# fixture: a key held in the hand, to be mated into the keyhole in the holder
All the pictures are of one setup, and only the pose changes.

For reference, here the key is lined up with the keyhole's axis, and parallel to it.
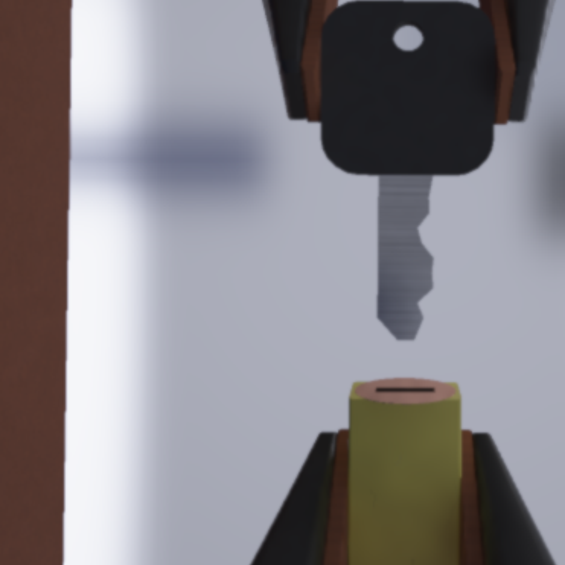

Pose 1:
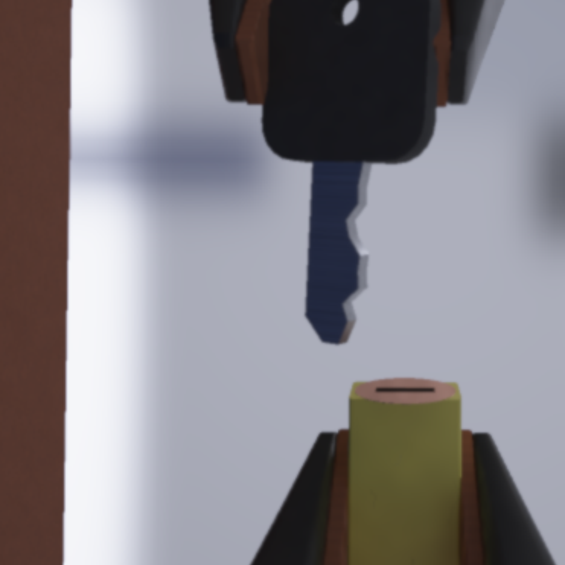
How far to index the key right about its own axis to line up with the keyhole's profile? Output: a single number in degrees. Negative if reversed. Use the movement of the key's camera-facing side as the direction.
26.8

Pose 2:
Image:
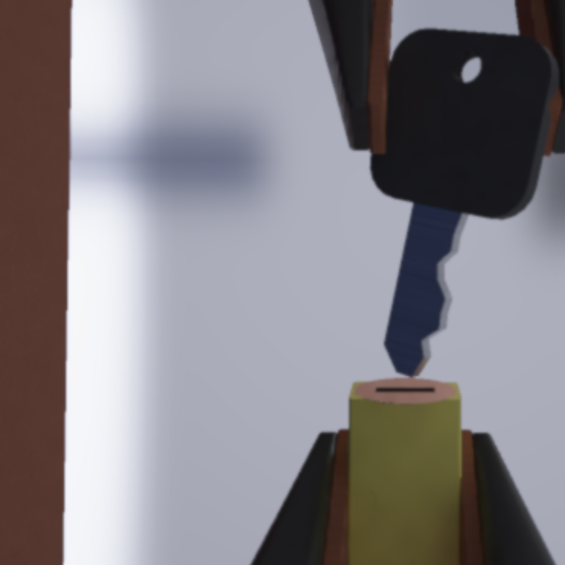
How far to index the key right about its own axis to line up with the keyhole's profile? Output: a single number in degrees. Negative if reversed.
29.6

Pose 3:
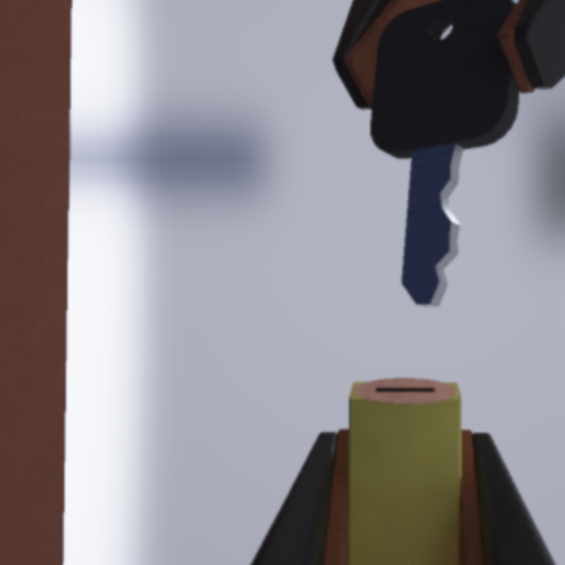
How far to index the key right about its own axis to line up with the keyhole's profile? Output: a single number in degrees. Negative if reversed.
35.4

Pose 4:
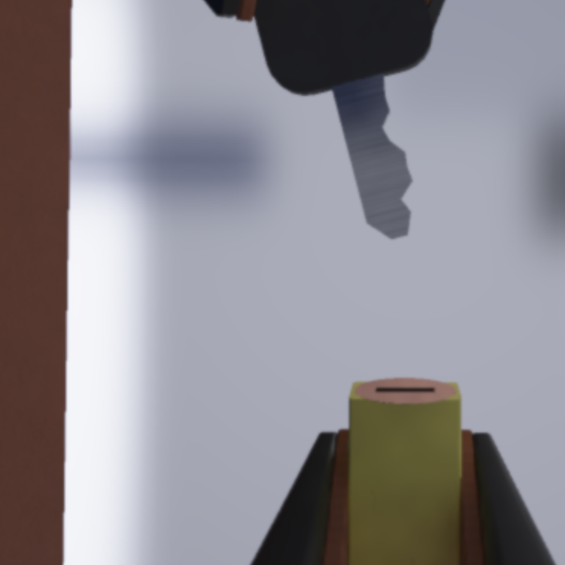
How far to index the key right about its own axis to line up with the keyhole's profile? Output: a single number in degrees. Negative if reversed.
0.7

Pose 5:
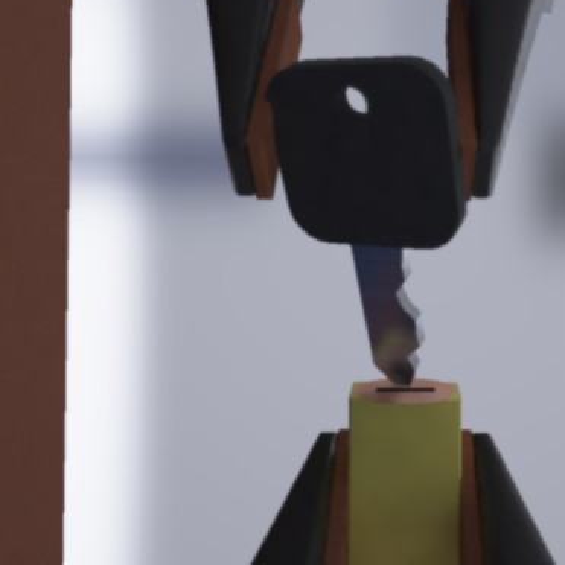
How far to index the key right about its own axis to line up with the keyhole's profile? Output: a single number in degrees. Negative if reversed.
23.7
